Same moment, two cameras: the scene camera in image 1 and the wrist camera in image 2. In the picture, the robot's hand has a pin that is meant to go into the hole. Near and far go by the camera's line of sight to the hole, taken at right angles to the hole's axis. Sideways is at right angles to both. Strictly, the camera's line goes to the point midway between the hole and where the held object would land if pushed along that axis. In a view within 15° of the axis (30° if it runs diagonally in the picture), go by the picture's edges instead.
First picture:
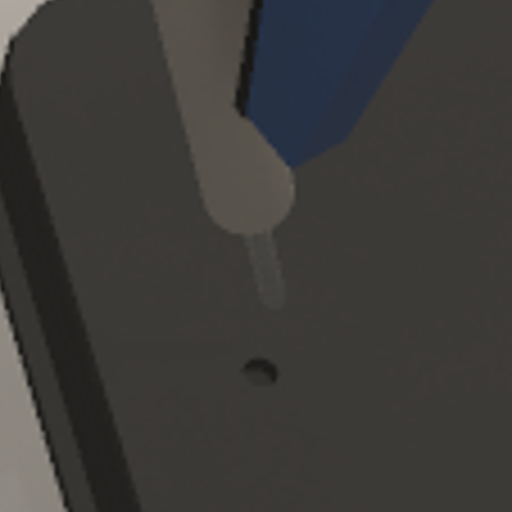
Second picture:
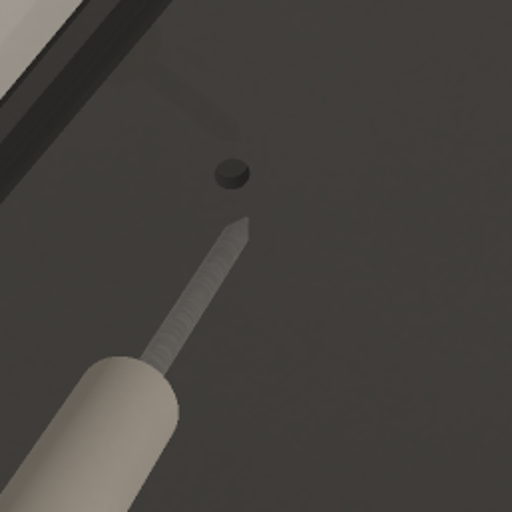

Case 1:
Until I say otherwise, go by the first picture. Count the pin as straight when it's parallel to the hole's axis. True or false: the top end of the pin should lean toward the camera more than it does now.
False
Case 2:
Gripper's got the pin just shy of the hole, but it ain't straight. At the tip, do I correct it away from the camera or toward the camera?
Toward
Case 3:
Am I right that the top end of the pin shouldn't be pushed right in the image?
No
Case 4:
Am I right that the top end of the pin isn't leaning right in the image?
Yes
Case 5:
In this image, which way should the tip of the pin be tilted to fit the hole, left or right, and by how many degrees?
Left, 11 degrees
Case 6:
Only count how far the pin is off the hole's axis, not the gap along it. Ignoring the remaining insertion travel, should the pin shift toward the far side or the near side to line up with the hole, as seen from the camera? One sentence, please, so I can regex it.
It should shift toward the near side.
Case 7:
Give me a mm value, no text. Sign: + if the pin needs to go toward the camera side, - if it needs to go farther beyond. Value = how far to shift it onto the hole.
0.8
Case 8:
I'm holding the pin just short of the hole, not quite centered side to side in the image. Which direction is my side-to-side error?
Leftward.
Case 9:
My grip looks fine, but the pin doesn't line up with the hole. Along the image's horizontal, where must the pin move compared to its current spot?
To the right of it.
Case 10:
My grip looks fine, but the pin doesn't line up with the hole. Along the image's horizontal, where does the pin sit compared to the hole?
To the left of it.
